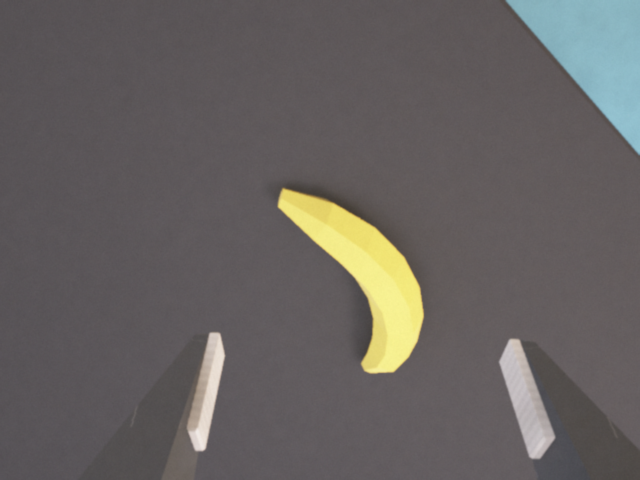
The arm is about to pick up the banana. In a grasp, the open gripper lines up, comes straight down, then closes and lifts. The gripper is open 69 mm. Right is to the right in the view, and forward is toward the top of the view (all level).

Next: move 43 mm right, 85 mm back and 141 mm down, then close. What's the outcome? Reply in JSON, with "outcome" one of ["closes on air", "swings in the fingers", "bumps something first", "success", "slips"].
{"outcome": "bumps something first"}

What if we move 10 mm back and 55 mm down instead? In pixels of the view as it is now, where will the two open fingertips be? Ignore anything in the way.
(255, 231) and (453, 235)
